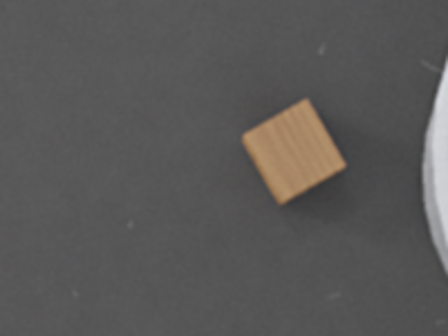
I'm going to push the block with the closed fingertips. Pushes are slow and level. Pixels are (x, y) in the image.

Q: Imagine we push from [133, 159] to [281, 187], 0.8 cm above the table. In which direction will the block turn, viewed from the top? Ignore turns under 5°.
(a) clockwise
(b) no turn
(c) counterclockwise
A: c
